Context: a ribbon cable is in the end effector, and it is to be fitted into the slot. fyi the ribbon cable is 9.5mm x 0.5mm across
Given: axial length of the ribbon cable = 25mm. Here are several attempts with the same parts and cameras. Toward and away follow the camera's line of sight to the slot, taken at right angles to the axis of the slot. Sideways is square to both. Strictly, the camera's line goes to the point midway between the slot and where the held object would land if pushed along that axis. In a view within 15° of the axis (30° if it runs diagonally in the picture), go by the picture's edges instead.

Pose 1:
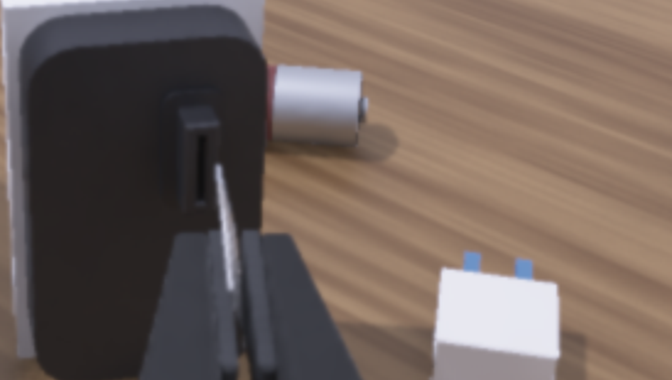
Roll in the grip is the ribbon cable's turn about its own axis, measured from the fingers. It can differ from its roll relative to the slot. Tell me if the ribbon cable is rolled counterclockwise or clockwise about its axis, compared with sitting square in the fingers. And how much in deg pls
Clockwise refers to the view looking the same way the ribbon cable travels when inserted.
Counterclockwise, 13°
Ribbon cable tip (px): [225, 197]
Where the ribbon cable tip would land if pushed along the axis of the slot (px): [208, 158]

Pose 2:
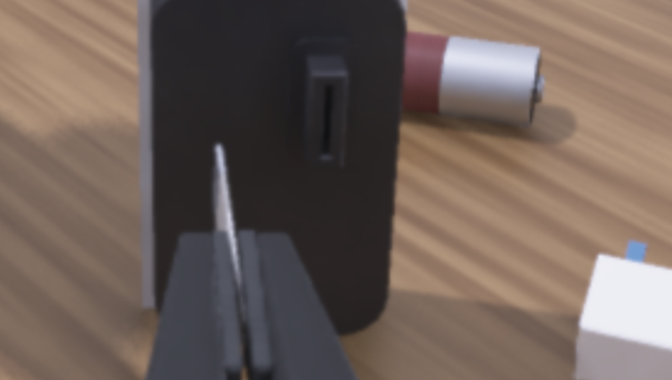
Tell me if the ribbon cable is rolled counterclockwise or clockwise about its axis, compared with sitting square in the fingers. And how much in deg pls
Clockwise, 1°
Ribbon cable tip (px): [216, 171]
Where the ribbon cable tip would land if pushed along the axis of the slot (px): [214, 148]
